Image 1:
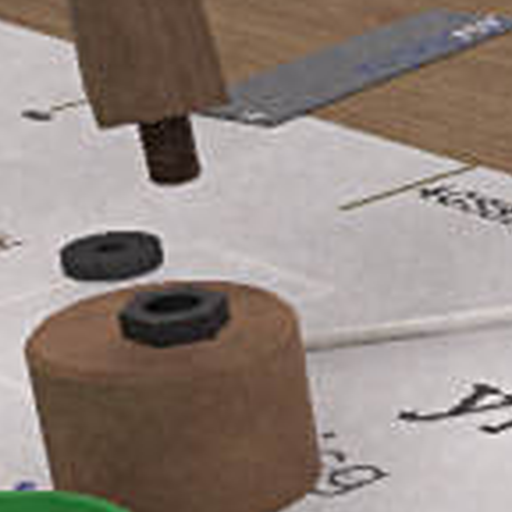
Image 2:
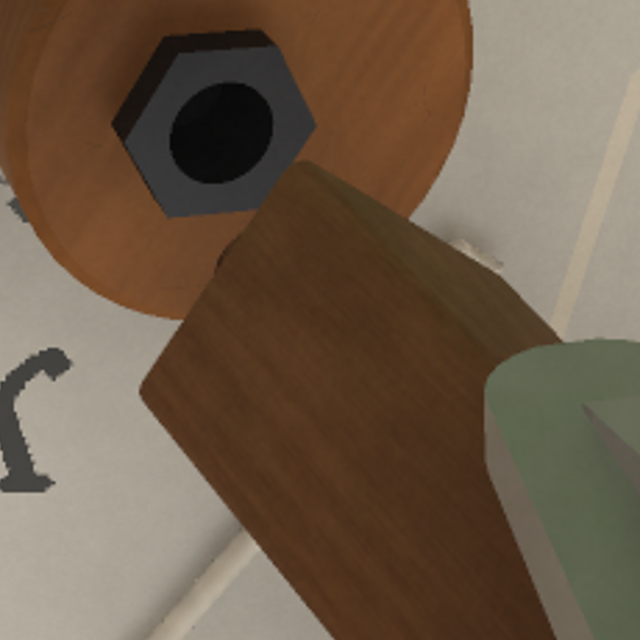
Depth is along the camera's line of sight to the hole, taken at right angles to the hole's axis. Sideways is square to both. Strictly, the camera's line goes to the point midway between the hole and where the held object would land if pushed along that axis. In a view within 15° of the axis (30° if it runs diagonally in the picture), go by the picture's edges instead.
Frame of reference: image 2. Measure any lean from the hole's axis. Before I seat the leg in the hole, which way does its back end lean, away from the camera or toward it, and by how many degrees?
Toward the camera, by 5 degrees.
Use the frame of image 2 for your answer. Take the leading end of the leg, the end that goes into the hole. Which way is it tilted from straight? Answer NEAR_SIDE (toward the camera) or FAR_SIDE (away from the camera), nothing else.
FAR_SIDE
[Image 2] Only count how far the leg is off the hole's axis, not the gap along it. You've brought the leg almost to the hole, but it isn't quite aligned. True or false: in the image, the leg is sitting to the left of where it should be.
True
